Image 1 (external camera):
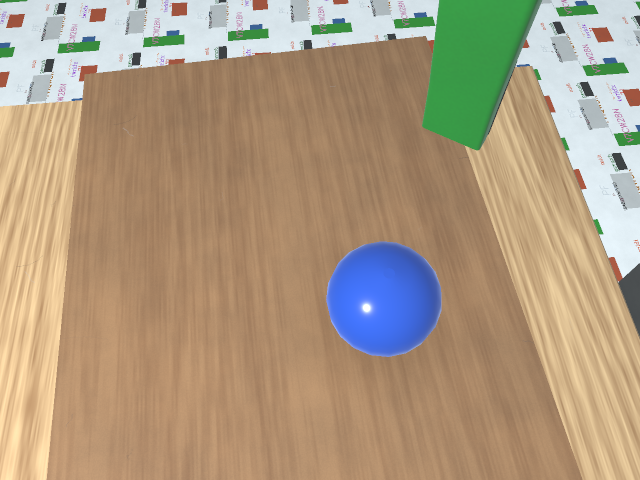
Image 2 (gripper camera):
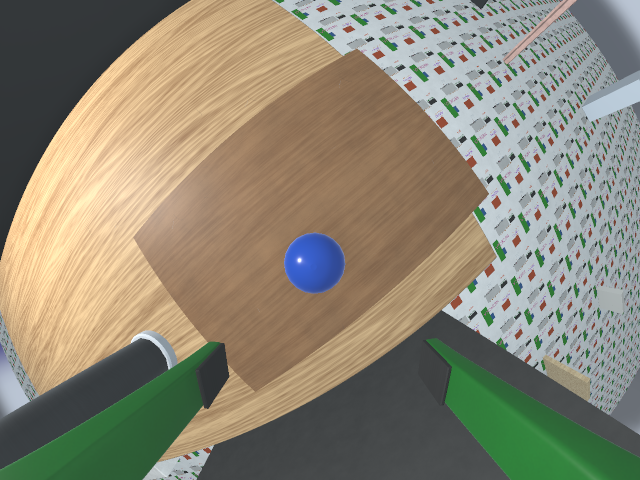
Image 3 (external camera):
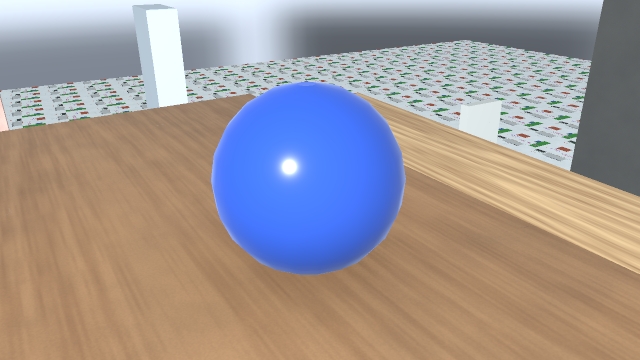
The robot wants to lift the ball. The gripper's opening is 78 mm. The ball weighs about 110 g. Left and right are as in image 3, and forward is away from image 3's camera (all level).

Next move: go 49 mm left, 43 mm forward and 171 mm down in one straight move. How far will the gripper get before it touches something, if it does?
All the way
